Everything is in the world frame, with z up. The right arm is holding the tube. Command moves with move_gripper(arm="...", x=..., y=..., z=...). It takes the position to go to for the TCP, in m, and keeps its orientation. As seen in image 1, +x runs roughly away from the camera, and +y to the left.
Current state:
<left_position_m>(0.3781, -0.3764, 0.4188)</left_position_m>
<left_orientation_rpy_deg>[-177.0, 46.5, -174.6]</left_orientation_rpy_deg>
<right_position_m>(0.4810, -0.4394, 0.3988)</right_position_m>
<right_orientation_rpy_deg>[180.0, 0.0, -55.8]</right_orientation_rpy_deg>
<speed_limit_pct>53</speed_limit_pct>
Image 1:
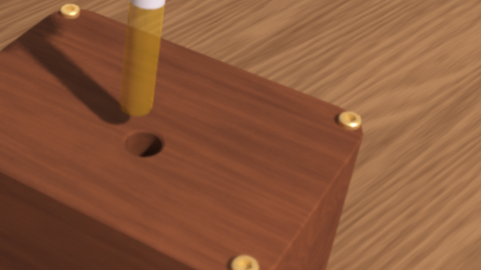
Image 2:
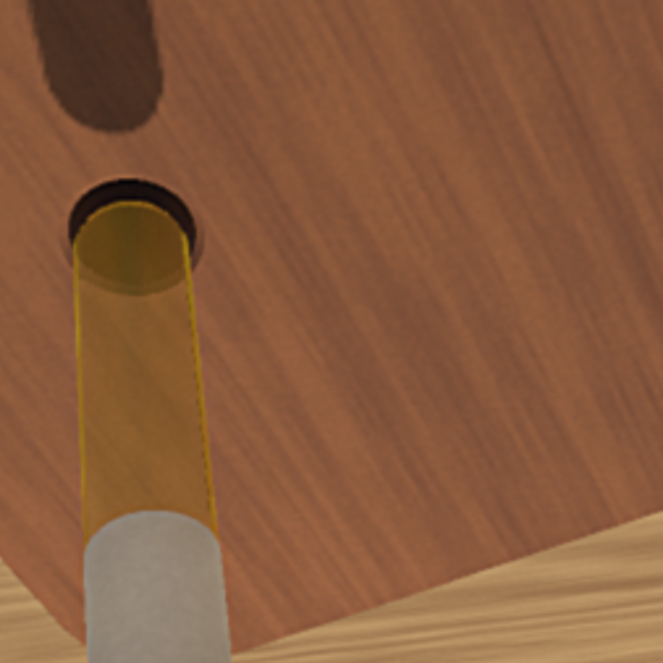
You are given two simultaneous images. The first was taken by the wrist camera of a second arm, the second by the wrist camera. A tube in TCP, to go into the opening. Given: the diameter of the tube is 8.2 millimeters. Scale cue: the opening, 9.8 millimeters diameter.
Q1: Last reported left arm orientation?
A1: [-177.0, 46.5, -174.6]
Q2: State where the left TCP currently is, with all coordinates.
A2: (0.3781, -0.3764, 0.4188)
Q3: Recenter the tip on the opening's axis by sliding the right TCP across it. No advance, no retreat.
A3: move_gripper(arm="right", x=0.4764, y=-0.4419, z=0.3988)
